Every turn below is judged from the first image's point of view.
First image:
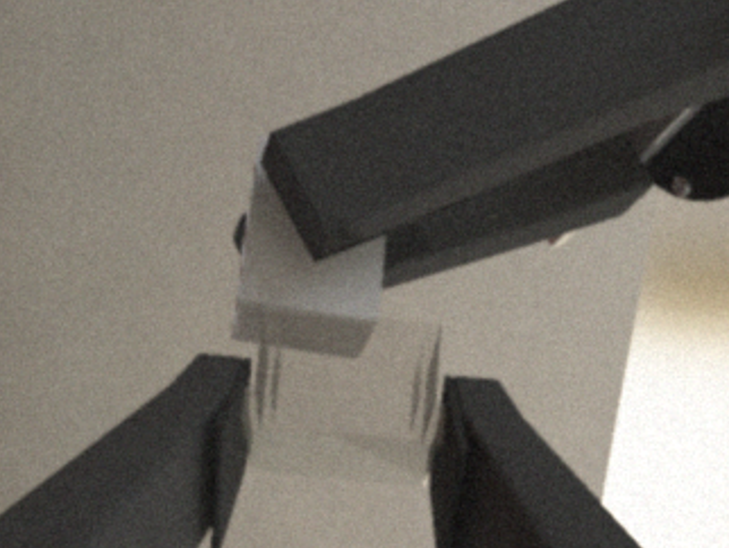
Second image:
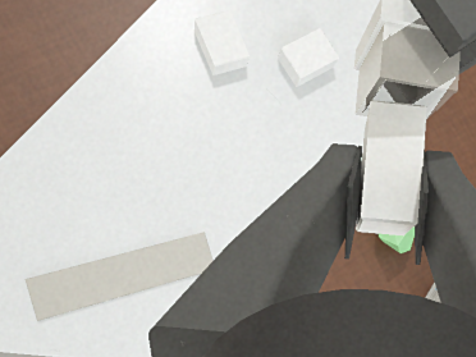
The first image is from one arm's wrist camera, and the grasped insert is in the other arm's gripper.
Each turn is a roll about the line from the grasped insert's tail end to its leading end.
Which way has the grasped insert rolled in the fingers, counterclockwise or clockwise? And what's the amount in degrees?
counterclockwise, 5°
